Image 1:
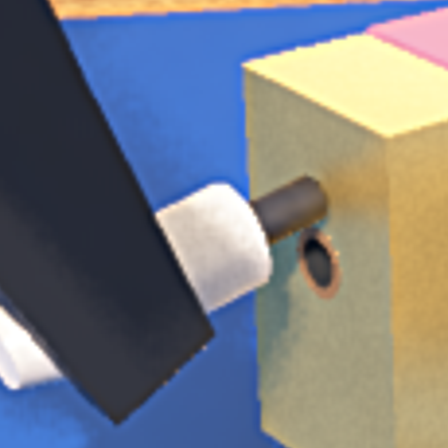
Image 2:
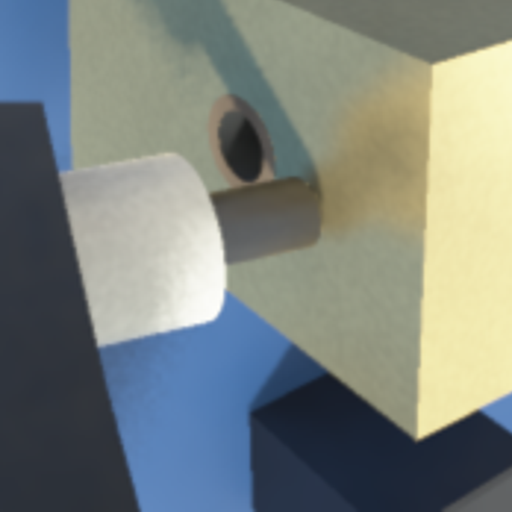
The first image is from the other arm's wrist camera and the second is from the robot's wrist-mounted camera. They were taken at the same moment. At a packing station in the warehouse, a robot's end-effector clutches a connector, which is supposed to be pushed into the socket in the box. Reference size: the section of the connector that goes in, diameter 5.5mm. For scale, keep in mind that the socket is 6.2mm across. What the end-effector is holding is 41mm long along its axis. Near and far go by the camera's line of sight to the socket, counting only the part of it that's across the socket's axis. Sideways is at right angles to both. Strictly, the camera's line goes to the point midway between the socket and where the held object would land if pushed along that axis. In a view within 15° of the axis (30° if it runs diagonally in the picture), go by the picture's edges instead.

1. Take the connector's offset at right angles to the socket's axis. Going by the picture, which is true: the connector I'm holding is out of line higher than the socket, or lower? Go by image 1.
higher
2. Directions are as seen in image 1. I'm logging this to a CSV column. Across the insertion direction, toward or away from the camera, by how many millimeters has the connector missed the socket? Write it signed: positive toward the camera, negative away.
6
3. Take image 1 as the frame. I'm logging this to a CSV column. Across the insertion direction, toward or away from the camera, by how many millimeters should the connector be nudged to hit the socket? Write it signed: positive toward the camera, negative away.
-6
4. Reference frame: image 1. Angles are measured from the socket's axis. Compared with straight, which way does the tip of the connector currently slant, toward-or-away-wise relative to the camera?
Toward the camera
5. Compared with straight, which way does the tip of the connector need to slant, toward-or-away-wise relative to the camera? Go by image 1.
Away from the camera
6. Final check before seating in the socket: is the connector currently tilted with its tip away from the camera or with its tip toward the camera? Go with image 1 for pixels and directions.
It is tilted with its tip 5° toward the camera.
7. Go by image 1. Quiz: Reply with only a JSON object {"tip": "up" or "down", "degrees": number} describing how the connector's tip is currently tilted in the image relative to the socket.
{"tip": "up", "degrees": 9}
